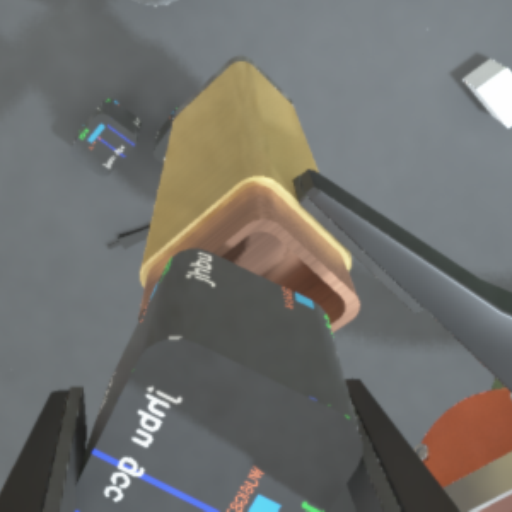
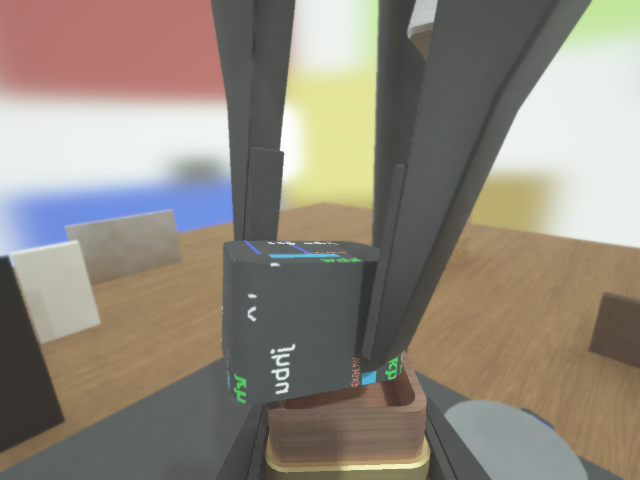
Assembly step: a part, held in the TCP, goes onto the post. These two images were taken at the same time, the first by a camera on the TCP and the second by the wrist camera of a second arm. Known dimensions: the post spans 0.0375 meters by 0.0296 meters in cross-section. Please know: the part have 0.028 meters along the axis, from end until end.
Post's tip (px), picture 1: (246, 314)
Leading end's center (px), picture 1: (214, 360)
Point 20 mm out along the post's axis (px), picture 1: (251, 399)
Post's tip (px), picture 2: (342, 370)
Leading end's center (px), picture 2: (306, 355)
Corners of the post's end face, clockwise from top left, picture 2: (279, 341), (398, 337), (432, 411), (263, 416)
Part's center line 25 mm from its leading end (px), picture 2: (311, 261)
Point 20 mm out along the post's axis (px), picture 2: (342, 301)
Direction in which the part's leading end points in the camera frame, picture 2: [-0.05, 0.99, 0.12]
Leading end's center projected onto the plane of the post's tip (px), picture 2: (307, 372)
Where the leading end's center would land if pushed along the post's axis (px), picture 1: (214, 340)

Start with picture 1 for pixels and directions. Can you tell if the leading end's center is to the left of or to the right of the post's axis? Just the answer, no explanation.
Left

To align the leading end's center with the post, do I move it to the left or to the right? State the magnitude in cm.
Right, 0.7 cm

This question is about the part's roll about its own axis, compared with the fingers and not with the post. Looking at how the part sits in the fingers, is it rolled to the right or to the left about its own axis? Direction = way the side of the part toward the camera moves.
Right

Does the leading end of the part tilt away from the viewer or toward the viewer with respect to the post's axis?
Away

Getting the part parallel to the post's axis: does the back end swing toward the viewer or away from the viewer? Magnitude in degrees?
Away, 9°

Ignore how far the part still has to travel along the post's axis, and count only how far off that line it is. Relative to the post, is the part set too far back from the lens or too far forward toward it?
Too far back from the lens, 7 mm.

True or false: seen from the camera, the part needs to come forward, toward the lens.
True

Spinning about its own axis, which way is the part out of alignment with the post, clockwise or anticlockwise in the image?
It's out anticlockwise.

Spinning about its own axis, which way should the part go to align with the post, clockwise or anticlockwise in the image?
It should go clockwise.

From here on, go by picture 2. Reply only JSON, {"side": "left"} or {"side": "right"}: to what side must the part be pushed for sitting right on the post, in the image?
{"side": "right"}

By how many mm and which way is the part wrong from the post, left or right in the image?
9 mm left
